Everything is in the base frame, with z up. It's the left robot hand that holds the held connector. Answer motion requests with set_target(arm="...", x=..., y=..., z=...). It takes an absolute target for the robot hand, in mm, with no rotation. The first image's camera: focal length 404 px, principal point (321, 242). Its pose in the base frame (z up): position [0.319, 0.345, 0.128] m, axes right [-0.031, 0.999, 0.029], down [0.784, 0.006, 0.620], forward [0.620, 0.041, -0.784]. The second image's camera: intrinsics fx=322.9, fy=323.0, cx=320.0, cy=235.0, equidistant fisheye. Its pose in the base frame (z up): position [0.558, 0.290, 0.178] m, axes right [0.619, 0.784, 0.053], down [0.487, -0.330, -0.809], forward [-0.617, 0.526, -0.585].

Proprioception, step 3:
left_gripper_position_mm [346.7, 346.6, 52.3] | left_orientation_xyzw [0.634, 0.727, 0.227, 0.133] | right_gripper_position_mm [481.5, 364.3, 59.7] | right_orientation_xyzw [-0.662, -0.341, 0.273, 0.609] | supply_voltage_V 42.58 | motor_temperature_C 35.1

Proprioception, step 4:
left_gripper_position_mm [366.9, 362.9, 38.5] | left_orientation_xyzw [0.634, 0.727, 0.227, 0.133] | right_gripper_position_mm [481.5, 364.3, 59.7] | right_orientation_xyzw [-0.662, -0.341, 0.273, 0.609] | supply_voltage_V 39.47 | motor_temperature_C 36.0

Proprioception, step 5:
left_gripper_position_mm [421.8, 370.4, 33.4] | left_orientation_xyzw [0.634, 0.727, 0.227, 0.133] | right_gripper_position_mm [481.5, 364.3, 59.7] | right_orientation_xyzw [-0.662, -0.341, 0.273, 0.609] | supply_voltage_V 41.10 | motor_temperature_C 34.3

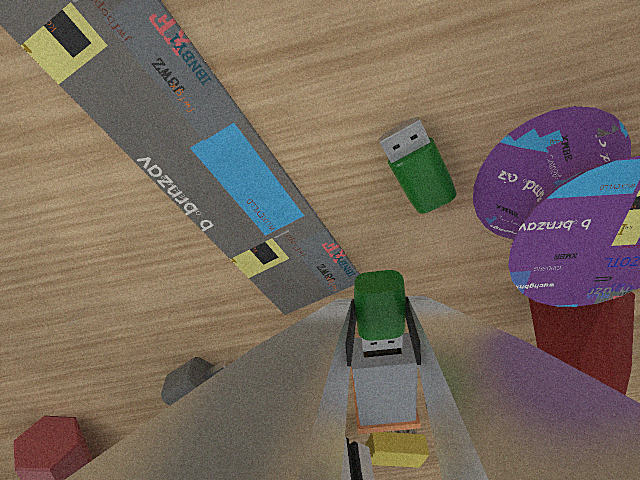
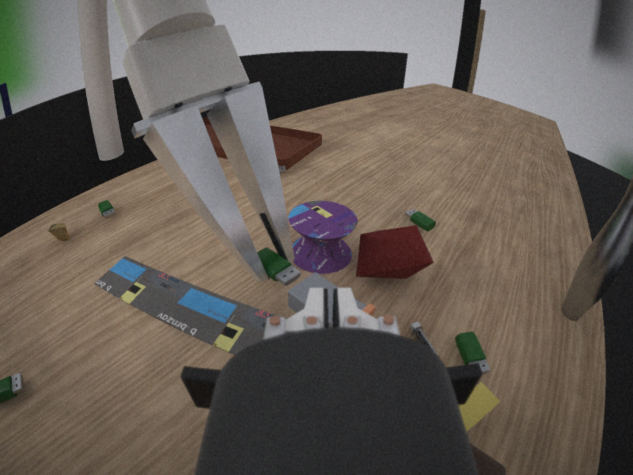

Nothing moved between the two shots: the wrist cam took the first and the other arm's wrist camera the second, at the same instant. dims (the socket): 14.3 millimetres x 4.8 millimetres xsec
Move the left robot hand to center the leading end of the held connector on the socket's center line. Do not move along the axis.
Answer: set_target(arm="left", x=421.8, y=370.7, z=30.3)
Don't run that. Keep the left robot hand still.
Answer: set_target(arm="left", x=421.8, y=370.4, z=33.4)
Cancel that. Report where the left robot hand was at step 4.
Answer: [366.9, 362.9, 38.5]
